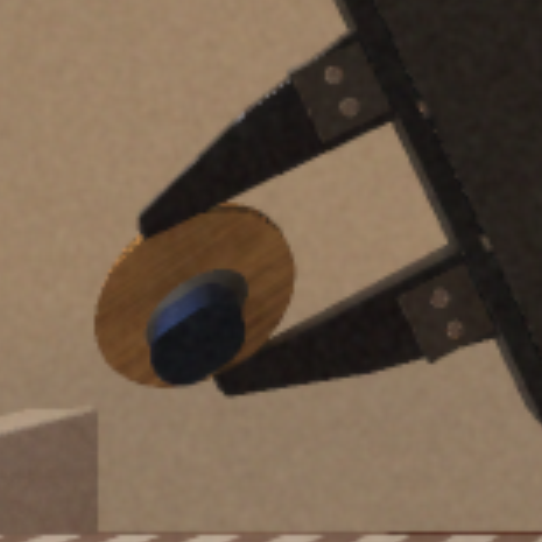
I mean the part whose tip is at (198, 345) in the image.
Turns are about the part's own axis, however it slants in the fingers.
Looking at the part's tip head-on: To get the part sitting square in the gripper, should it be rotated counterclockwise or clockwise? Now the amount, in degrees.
8° clockwise
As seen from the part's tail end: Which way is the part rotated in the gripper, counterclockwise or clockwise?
Clockwise
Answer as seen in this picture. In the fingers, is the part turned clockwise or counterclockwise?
Counterclockwise
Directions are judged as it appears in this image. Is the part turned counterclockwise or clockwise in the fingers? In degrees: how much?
8° counterclockwise
